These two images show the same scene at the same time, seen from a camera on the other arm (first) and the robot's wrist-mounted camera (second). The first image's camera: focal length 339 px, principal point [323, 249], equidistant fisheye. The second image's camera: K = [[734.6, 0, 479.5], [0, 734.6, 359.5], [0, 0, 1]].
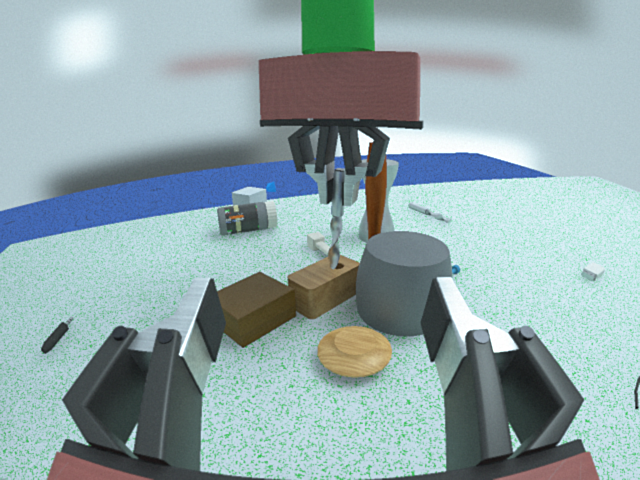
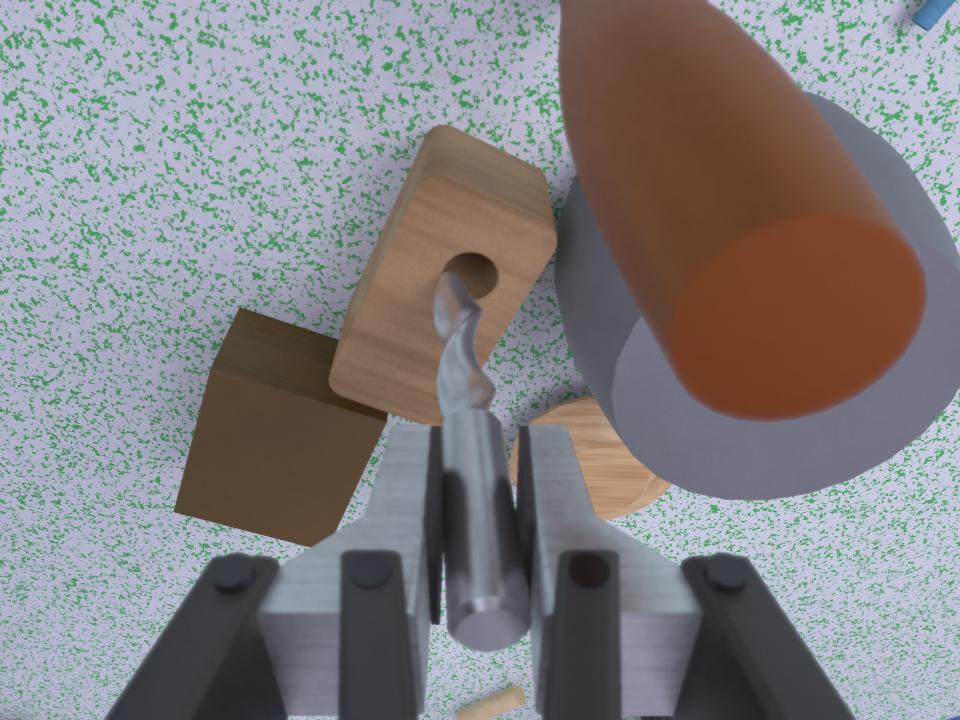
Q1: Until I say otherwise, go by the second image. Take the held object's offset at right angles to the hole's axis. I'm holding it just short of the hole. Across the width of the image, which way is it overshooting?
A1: To the left.

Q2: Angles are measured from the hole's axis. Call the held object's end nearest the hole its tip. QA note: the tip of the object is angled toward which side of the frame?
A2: Left

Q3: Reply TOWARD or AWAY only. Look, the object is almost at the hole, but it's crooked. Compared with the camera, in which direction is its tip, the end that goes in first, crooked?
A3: AWAY

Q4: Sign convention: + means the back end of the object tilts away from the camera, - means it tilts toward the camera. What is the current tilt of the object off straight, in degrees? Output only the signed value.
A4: -2.5

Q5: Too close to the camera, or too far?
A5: Too far.

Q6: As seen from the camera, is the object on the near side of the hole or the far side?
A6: far

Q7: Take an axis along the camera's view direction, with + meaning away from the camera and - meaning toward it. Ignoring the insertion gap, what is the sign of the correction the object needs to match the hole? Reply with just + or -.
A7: -
